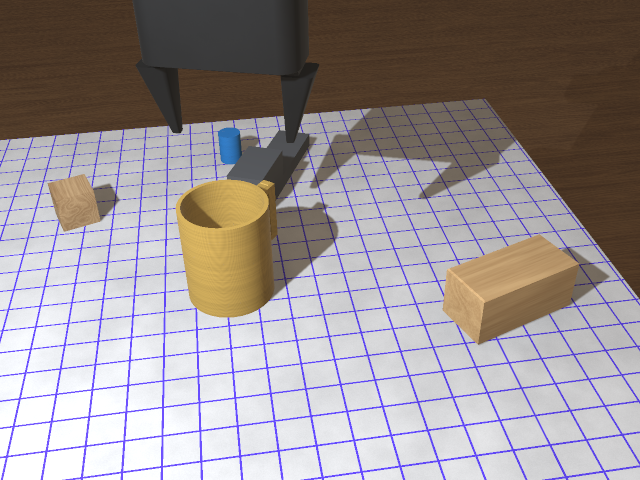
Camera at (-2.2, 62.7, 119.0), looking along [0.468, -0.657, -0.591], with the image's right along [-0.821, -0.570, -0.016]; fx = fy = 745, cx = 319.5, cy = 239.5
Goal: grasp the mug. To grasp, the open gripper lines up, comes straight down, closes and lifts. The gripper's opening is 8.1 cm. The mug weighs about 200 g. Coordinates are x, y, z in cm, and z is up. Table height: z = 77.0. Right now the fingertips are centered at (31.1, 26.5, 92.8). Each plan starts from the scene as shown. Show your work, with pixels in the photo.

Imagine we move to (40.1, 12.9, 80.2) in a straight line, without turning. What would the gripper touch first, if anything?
Path of the gripper's tip: (233, 136) to (263, 170)
Height above the table: 15.8 cm to 3.2 cm
Nothing is in the way.
Answer: Nothing

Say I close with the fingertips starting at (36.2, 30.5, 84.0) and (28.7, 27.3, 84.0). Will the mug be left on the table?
Open fingertips: (162, 237) and (260, 248)
Their height above the table: 7.0 cm
Way in: clear.
The fingers overlap it by 1.9 cm from their tips.
They meet a corner or a slope.
That's too steep for friction to hold.
Answer: Yes.

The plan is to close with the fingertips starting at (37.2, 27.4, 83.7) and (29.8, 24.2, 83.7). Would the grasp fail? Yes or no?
Open fingertips: (179, 218) and (273, 228)
Their height above the table: 6.7 cm
Way in: clear.
The fingers overlap it by 2.3 cm from their tips.
Width at the pads: 7.3 cm
Once gripped, the pads press on it head-on.
Weight: about 200 g
Center of mass: (232, 250), 0.1 cm horizontally from the middle of where it's gripped
The pads can hold that.
Answer: No

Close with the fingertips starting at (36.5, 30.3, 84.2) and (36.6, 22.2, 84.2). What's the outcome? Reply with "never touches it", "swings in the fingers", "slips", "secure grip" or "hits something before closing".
Open fingertips: (161, 232) and (226, 187)
Their height above the table: 7.2 cm
Way in: clear.
The fingers overlap it by 1.7 cm from their tips.
They meet a corner or a slope.
That's too steep for friction to hold.
Answer: slips

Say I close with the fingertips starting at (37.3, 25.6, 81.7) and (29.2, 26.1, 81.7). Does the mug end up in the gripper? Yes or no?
Open fingertips: (196, 227) and (267, 261)
Their height above the table: 4.7 cm
Way in: clear.
The fingers overlap it by 4.2 cm from their tips.
Width at the pads: 7.3 cm
Once gripped, the pads press on it head-on.
Weight: about 200 g
Center of mass: (232, 250), 0.2 cm horizontally from the middle of where it's gripped
The pads can hold that.
Answer: Yes
